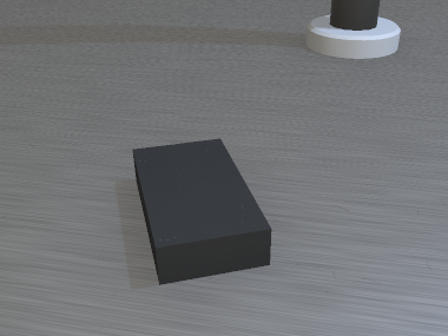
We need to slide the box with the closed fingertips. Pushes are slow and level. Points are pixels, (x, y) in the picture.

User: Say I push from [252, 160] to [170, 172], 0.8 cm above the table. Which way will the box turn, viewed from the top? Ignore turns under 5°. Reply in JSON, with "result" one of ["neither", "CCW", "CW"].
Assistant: {"result": "CCW"}
